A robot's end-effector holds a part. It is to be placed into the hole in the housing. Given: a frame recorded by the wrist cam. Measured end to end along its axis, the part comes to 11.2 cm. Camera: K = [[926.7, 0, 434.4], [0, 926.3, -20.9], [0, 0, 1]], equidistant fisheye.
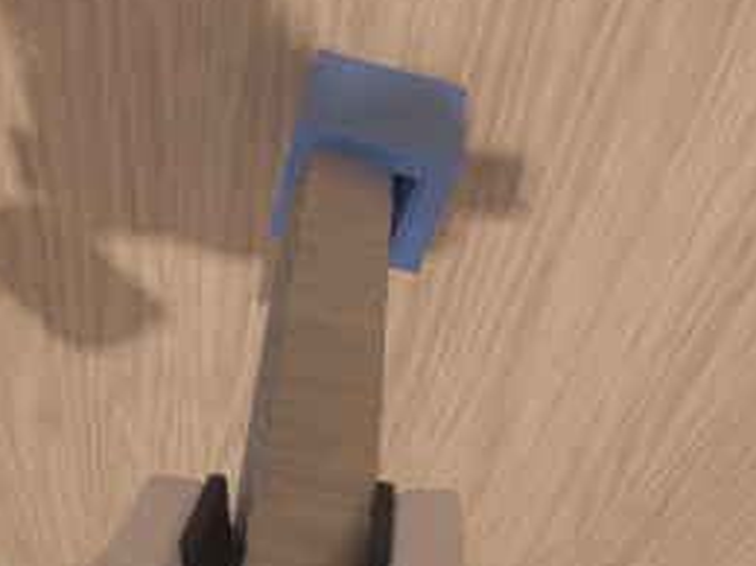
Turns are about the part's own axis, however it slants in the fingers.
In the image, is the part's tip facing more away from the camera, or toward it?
Away

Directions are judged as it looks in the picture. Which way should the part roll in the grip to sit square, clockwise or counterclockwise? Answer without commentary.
Counterclockwise
